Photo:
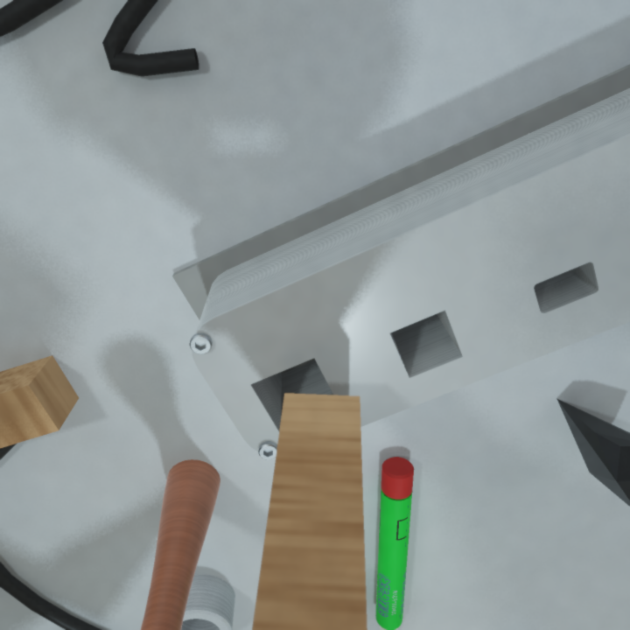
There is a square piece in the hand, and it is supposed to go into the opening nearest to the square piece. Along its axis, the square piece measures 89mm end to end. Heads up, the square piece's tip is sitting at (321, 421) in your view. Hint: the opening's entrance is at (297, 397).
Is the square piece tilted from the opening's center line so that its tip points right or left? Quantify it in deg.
Right, 6°
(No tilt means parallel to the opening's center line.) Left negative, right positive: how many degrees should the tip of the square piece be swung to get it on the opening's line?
-6°
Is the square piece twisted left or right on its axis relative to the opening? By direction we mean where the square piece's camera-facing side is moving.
Right
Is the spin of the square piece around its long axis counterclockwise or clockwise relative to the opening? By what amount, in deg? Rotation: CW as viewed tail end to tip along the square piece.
Clockwise, 25°
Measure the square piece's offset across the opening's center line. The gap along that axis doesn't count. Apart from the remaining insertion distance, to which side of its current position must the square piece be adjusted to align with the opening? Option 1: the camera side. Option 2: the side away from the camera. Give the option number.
2
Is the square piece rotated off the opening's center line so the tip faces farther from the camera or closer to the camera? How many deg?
Closer, 9°
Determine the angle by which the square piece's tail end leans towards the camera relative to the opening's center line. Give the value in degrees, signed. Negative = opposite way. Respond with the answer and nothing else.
-9
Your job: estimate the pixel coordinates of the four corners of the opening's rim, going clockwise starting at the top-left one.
(250, 384), (314, 357), (342, 410), (280, 435)
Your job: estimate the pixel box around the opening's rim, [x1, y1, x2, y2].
[250, 357, 342, 435]
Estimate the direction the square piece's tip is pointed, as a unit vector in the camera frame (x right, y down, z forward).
[0.05, -0.57, 0.82]
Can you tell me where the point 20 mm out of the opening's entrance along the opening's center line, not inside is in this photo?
(298, 438)
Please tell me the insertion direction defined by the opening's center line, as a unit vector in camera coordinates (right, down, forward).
[-0.05, -0.43, 0.90]
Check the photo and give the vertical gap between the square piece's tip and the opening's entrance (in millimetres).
15.1 mm
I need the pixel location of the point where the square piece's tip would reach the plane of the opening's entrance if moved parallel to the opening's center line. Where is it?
(318, 392)
